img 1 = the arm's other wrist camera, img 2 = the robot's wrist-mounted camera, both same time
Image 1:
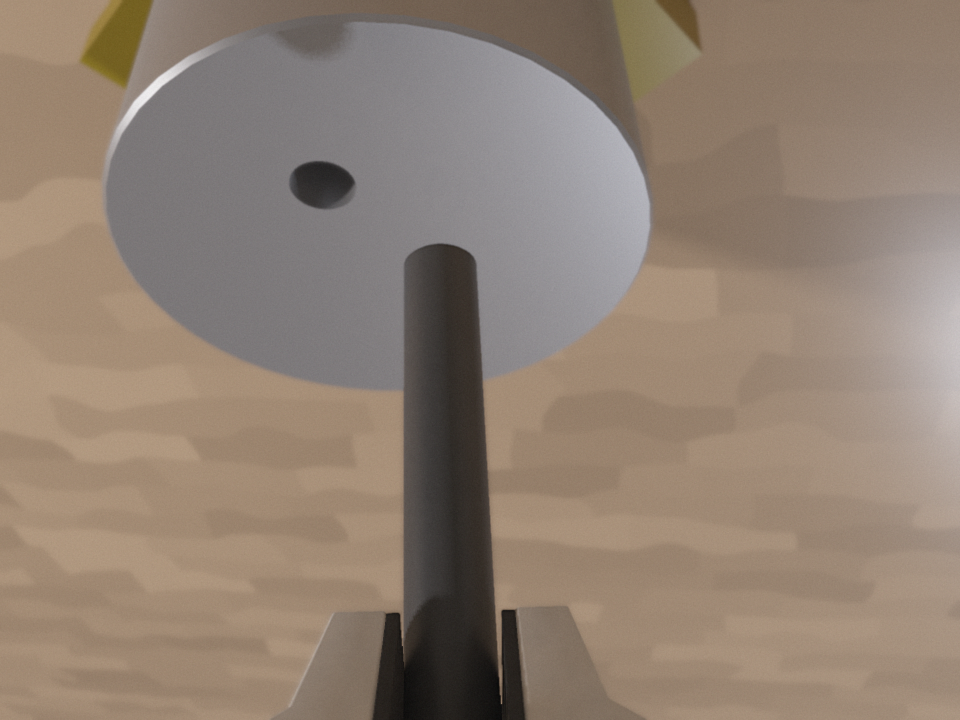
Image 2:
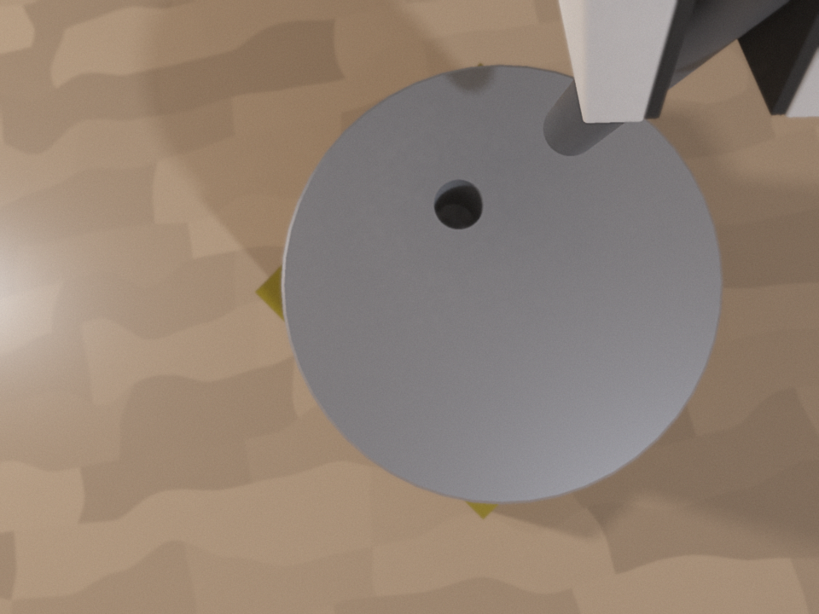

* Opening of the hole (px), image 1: (322, 186)
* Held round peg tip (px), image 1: (440, 263)
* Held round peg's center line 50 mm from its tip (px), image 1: (450, 654)
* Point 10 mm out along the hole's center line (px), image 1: (318, 233)
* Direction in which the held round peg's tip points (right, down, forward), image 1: [-0.05, -0.86, 0.51]
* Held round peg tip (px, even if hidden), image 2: (570, 128)
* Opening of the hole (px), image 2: (458, 204)
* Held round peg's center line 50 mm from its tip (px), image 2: (670, 31)
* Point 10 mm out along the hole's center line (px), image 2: (460, 197)
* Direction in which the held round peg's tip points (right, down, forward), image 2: [0.02, -0.05, 1.00]
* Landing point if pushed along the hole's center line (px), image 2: (547, 158)
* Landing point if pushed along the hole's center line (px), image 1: (438, 137)

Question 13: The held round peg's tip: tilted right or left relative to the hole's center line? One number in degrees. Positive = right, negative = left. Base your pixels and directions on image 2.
-1

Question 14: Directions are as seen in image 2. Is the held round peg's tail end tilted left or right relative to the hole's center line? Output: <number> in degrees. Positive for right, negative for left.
1

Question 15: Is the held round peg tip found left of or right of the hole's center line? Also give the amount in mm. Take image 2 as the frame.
Right, 18.6 mm

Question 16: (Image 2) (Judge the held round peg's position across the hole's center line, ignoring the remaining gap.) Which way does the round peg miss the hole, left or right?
right

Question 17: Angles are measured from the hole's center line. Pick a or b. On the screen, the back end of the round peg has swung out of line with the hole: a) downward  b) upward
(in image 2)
a

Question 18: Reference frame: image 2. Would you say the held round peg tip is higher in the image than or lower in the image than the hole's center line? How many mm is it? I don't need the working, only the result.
Higher, 9.6 mm

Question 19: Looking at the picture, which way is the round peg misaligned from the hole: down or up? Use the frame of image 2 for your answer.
Up
